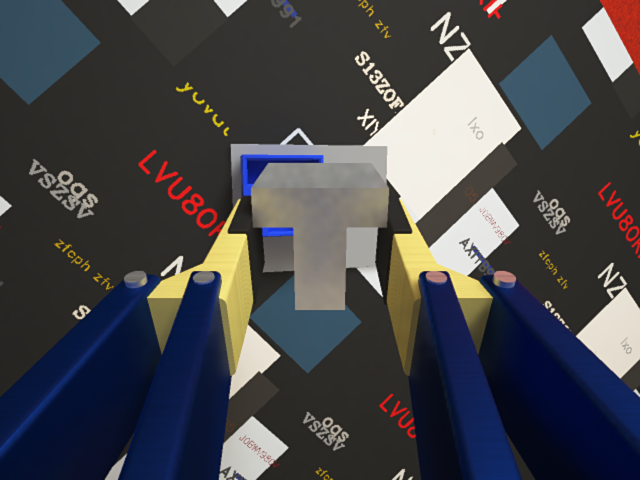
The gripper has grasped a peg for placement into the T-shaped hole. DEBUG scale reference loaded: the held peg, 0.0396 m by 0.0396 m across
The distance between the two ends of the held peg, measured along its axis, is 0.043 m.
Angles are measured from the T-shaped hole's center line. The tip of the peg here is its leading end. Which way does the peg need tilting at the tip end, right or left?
Left

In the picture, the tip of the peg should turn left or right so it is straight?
left

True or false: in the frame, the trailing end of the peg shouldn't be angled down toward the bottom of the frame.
True

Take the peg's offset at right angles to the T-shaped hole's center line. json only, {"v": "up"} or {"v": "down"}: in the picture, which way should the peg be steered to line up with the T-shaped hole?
{"v": "up"}

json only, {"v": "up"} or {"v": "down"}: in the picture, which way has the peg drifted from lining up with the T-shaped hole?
{"v": "down"}

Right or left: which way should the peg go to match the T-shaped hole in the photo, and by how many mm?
Left, 4 mm

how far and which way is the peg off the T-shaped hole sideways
4 mm right
